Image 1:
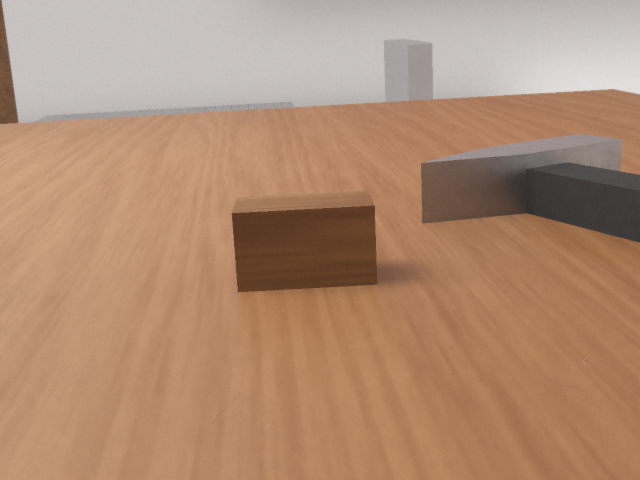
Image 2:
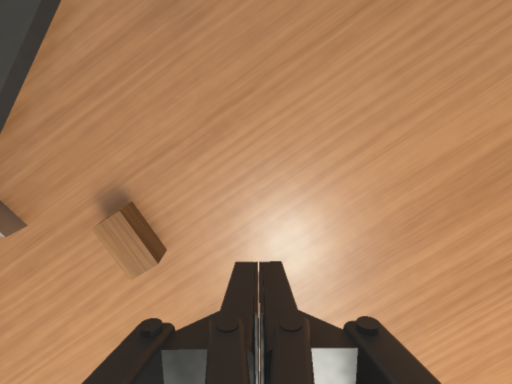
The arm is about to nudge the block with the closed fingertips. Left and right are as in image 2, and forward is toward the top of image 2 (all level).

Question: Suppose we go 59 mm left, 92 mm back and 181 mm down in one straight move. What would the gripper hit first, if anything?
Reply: Nothing
